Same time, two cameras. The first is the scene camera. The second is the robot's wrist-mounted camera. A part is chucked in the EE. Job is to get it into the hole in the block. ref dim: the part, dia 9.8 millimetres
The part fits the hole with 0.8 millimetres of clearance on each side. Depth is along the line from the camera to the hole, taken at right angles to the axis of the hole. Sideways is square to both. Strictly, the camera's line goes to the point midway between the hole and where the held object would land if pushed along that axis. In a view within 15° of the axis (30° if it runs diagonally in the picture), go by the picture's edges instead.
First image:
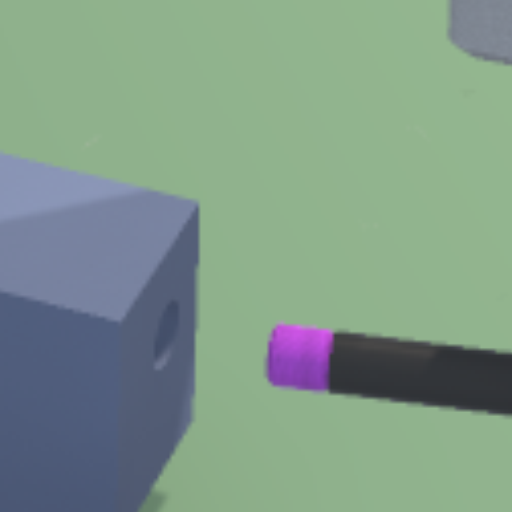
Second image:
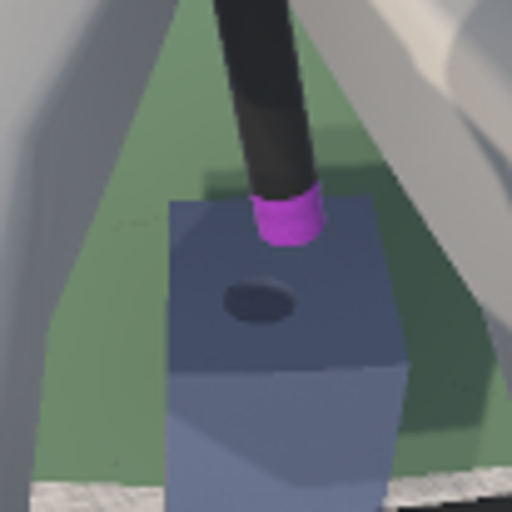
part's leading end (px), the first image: (270, 354)
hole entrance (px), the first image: (166, 334)
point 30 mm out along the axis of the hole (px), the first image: (335, 377)
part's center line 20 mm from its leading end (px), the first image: (390, 369)
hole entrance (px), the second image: (259, 300)
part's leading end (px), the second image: (292, 229)
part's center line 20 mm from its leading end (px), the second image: (274, 130)
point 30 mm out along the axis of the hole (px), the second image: (267, 161)
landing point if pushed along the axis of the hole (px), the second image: (286, 318)
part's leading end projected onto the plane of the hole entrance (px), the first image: (158, 325)
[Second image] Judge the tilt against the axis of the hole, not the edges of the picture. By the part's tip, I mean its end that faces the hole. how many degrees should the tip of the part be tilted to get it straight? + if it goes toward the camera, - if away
+2°
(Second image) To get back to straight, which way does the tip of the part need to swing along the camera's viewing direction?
Toward the camera
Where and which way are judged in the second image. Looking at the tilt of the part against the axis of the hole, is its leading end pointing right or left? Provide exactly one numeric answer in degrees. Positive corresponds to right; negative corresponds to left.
+10
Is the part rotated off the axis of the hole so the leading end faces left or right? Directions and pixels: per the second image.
right
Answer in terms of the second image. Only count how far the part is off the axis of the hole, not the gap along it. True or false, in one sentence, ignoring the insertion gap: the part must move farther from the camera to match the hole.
True, it must move farther from the camera.
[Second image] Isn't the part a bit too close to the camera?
Yes
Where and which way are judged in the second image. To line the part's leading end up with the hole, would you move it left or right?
left
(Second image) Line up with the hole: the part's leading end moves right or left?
left
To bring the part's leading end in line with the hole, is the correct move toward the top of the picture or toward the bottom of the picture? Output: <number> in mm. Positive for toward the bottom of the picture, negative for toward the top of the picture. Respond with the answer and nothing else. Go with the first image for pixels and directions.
+1.1
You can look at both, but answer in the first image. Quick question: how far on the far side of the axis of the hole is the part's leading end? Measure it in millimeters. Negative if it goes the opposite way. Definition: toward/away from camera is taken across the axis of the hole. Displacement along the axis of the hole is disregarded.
-5.7
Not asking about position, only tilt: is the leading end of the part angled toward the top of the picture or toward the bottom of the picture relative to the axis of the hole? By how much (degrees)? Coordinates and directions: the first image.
down, 7°
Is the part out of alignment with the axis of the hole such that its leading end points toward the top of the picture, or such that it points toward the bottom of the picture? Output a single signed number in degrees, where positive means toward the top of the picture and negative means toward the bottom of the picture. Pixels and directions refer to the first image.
-7
